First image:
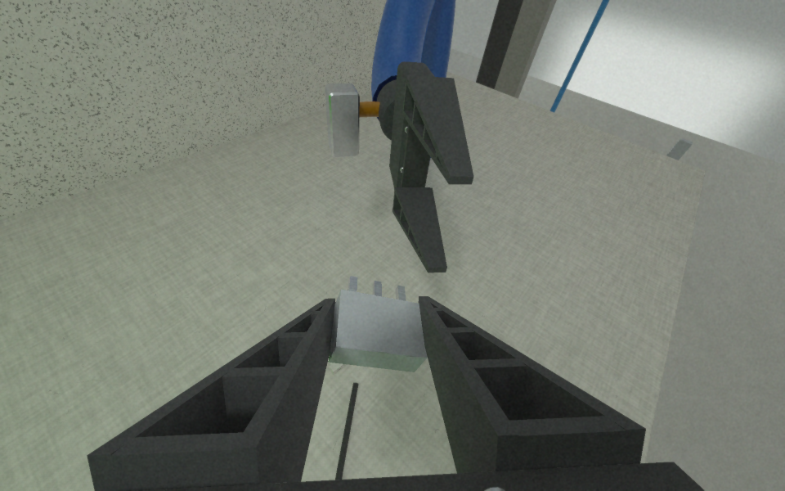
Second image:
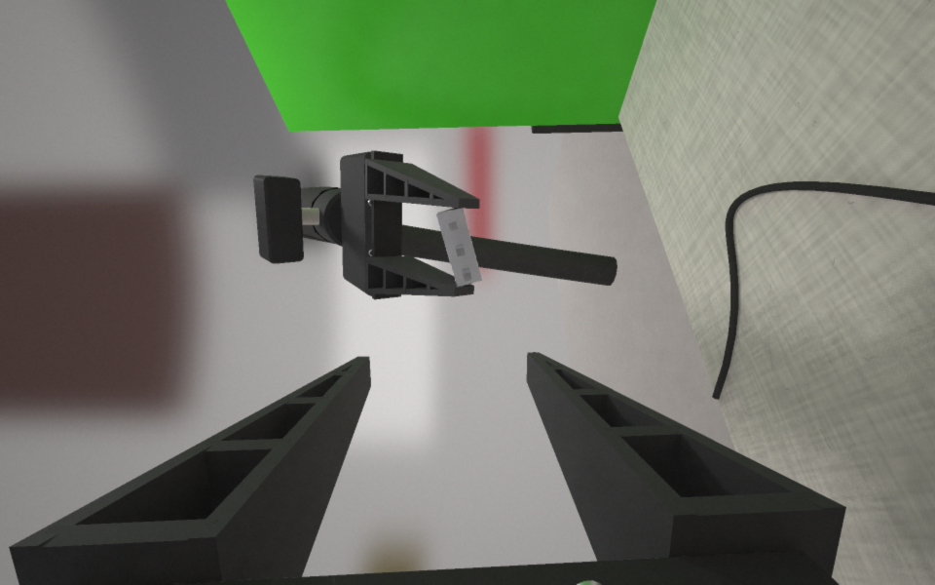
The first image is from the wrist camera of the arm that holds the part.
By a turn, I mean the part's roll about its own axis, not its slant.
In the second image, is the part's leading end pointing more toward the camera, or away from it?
toward
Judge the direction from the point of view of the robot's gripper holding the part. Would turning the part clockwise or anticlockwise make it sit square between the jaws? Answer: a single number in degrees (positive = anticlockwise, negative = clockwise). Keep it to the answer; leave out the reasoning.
18.8
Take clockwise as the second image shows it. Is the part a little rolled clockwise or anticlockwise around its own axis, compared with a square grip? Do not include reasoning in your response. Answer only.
anticlockwise
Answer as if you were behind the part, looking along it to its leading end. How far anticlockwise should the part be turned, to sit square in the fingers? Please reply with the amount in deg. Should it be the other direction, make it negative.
18.8
